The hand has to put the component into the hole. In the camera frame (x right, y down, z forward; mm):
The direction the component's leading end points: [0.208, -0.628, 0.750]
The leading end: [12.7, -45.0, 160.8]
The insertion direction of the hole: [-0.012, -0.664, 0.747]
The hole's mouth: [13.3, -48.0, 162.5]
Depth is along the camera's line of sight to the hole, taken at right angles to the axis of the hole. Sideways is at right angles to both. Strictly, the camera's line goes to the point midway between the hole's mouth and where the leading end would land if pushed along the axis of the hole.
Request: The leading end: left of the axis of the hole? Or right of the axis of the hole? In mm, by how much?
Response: 0.8 mm left
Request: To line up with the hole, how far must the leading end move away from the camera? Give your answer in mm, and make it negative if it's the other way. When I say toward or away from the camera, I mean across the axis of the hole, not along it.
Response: -1.0
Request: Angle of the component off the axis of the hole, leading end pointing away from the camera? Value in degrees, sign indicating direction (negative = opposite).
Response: 4
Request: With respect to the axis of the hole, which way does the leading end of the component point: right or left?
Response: right
